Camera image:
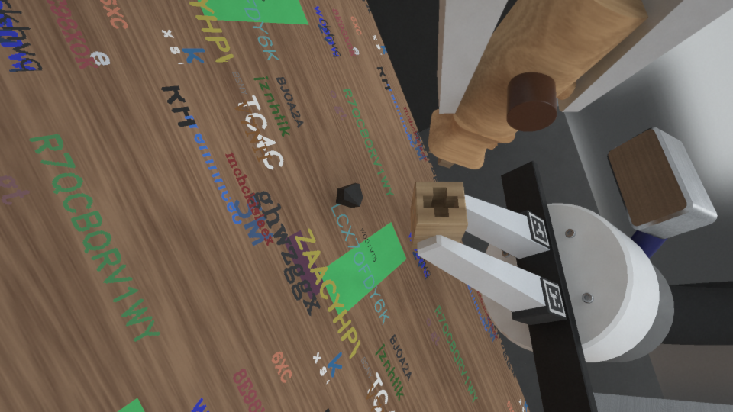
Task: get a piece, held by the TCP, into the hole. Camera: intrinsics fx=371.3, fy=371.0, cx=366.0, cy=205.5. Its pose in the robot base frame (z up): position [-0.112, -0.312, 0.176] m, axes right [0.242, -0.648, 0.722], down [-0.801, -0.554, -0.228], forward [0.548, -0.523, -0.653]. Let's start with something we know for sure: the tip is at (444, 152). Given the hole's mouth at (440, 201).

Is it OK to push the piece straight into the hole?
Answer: No. Swing the piece's rear end 19 degrees to the left, pivoting on its tip. Turn it 8 degrees anticlockwise, as seen from its rear end. Move the piece 3.2 mm to the right and 11.6 mm nearer to the camera. Then push it straight in.

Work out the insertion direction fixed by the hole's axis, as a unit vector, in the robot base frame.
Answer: [0.09, -0.75, -0.66]

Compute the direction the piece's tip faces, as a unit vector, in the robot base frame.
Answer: [0.12, -0.49, -0.87]

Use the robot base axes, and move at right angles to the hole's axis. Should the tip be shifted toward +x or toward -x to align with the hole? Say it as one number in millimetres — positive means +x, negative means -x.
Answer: -11.8

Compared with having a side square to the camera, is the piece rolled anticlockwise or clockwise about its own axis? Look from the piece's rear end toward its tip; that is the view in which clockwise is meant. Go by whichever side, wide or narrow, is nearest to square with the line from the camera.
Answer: Anticlockwise

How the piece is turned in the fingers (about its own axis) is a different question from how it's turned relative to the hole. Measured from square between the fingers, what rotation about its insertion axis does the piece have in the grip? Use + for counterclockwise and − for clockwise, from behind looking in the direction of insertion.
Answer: -11°
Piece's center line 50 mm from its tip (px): (546, 43)
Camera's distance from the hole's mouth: 13.8 cm
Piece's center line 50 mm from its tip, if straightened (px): (478, 19)
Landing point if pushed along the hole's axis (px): (438, 174)
